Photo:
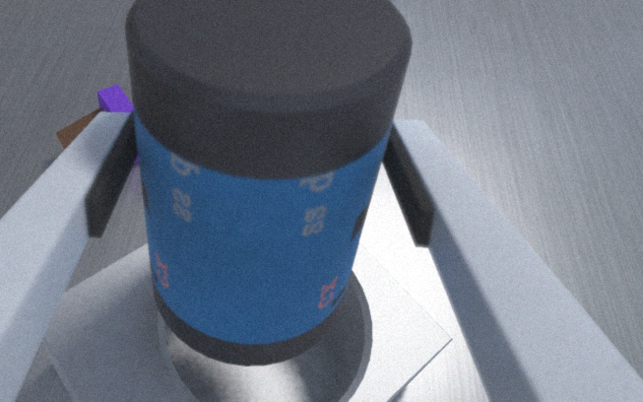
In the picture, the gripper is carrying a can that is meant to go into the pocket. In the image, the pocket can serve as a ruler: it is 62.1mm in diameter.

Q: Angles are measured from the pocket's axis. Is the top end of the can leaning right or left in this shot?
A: Left.

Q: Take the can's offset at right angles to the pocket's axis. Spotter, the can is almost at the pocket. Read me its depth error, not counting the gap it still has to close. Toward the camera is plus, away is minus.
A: -3 mm

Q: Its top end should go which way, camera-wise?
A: Toward the camera.

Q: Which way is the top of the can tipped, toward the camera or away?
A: away

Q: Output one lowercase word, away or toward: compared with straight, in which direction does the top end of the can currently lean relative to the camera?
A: away

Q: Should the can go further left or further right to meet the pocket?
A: right

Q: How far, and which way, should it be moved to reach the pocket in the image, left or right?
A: 8 mm right

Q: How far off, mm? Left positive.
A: 8 mm
